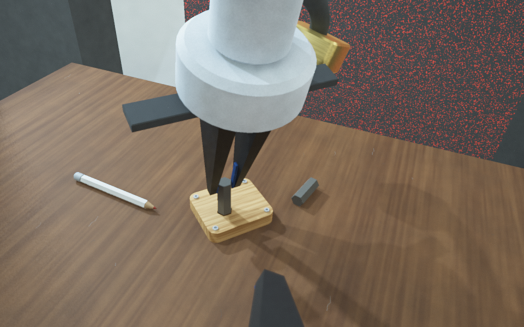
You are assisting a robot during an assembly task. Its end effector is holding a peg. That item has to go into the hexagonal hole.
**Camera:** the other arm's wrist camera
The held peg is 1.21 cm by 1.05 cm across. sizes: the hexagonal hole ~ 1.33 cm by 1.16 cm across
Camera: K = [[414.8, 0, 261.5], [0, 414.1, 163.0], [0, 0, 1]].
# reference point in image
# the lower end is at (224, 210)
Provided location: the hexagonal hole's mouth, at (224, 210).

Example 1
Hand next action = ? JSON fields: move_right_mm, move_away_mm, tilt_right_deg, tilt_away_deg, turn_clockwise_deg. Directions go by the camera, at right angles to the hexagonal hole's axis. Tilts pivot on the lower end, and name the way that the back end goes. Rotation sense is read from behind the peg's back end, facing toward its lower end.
{"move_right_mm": 0.0, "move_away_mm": -0.2, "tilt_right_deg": 0, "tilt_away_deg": 0, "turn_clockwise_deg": 0}
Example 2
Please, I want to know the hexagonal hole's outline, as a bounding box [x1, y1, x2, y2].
[217, 205, 231, 216]
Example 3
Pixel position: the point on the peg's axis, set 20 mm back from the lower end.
(224, 191)
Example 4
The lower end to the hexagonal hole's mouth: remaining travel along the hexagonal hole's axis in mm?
0 mm
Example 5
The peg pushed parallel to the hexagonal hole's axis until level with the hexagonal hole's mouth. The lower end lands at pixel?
(224, 210)
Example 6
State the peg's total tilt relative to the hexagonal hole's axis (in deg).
0.4
